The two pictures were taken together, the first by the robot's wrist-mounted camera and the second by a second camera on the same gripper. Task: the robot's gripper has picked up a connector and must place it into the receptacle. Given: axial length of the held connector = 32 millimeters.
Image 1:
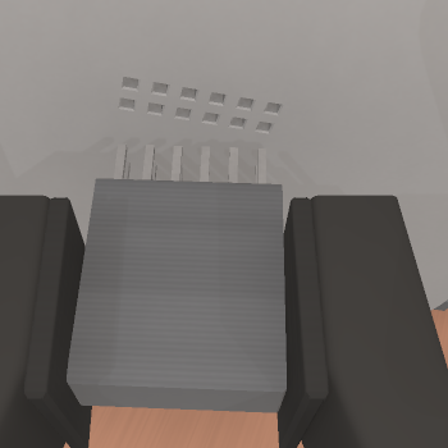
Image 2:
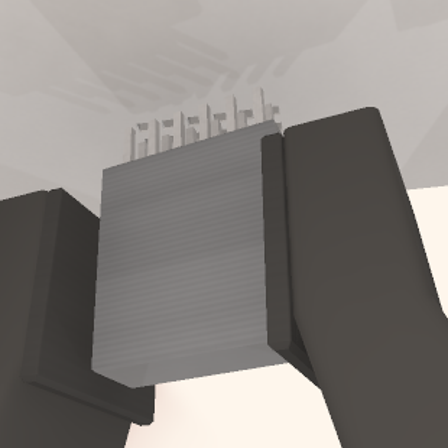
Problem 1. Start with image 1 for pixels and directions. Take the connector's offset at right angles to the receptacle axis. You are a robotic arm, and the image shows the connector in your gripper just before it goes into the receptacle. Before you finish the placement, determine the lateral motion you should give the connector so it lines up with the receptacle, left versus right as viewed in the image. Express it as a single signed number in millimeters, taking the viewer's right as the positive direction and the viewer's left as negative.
+0.9 mm

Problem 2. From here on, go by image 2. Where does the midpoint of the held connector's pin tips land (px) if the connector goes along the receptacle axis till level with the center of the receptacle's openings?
(197, 99)

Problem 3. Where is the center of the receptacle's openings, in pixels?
(209, 127)

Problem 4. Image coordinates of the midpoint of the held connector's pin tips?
(197, 118)

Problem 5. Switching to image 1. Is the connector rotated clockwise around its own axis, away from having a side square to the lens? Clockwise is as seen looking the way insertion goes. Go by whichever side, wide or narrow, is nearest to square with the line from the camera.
no

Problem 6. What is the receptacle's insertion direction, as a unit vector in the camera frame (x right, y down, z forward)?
[0.01, -0.88, 0.47]

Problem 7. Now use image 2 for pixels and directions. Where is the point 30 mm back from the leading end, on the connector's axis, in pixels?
(203, 348)

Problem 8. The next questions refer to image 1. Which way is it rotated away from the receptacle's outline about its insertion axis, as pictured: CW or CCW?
CCW

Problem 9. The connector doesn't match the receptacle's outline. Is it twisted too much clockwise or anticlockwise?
anticlockwise

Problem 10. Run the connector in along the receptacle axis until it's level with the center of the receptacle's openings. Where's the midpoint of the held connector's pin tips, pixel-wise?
(192, 139)

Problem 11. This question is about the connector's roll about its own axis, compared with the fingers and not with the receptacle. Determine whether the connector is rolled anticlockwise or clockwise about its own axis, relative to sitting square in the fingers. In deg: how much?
0.0°

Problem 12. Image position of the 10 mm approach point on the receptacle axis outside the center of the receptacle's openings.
(199, 173)

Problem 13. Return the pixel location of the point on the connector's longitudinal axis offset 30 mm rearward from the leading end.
(178, 382)

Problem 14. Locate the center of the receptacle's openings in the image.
(200, 106)

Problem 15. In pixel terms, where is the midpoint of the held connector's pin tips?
(192, 157)

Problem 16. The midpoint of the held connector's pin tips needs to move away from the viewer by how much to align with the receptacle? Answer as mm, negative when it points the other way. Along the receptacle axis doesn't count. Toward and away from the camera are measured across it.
-6.0

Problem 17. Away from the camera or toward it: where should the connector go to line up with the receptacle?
Toward it

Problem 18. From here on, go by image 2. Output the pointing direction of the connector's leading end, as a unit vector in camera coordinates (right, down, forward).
[-0.04, -0.88, 0.47]

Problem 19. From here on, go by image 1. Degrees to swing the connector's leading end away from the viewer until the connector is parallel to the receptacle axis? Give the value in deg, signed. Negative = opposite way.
-0.4

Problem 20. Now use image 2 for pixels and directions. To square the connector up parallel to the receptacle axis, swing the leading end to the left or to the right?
right

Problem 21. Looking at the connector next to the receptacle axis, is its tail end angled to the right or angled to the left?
right
